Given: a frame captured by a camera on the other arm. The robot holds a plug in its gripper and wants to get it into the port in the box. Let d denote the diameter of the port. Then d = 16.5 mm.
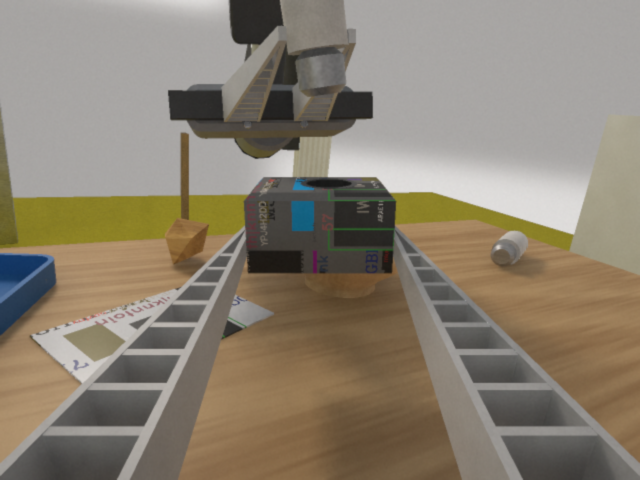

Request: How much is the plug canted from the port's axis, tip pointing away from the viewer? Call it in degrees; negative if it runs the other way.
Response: 1

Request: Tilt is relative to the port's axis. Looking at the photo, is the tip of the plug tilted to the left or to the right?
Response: To the right.

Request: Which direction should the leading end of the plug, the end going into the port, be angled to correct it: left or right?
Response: left

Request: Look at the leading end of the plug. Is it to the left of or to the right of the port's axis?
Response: Left

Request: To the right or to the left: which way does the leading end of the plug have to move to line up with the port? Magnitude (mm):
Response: 1.9 mm right
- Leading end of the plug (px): (323, 94)
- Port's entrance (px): (329, 183)
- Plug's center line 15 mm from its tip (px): (317, 46)
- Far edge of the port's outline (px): (328, 179)
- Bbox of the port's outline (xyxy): [306, 179, 351, 187]
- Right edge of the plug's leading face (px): (340, 92)
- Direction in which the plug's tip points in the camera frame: [0.14, 0.94, 0.33]
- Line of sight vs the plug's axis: 90°
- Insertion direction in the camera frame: [0.00, 0.95, 0.31]
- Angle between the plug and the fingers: 100°
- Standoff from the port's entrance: 30.1 mm
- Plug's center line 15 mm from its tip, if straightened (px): (324, 46)
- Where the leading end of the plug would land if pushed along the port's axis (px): (323, 183)
